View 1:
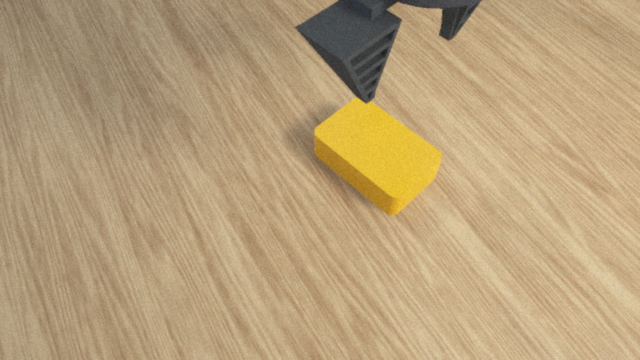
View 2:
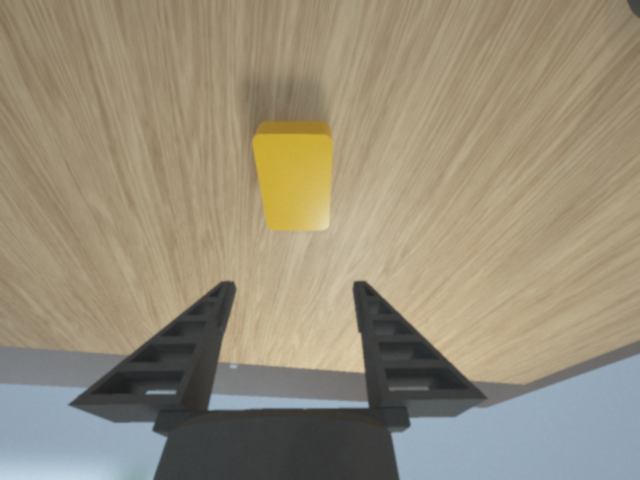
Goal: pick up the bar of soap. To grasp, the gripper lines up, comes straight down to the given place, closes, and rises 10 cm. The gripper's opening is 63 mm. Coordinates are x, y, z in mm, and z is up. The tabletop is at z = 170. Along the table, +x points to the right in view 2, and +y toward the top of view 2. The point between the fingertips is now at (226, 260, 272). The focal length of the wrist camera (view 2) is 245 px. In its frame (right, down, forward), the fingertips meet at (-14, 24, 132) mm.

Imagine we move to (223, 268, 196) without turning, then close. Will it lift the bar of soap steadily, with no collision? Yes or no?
No

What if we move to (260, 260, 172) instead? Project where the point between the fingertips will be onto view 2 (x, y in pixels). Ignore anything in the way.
(342, 185)

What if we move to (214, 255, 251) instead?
(278, 262)

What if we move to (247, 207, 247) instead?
(329, 298)
